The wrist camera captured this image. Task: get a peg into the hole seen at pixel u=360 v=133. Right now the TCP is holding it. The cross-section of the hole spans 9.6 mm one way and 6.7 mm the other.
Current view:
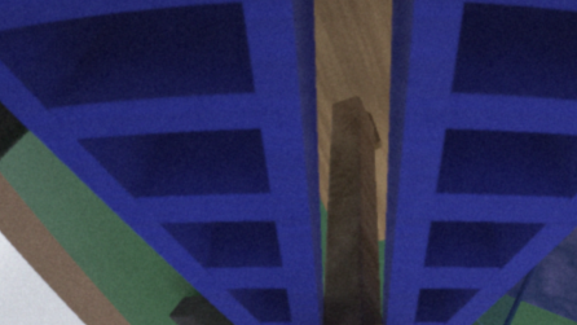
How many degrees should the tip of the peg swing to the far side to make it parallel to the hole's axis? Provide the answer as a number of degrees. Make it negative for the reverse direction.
0.0
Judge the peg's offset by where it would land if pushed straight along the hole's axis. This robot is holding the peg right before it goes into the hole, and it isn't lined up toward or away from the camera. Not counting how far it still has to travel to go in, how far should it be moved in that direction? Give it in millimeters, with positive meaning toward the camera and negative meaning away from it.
-7.3 mm
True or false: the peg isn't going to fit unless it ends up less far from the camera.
False
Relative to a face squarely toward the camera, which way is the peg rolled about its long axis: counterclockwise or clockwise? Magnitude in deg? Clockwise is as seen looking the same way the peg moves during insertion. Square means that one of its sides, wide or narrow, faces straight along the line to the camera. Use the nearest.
Counterclockwise, 21.2 degrees
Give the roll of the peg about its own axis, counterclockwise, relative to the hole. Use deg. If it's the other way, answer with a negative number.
4.3
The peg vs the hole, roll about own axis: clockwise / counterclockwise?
Counterclockwise
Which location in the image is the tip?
(353, 117)
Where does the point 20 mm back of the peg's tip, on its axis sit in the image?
(353, 184)
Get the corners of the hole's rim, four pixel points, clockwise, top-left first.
(336, 118), (370, 110), (383, 148), (351, 156)
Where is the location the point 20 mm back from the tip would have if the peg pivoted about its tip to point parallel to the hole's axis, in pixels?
(353, 184)
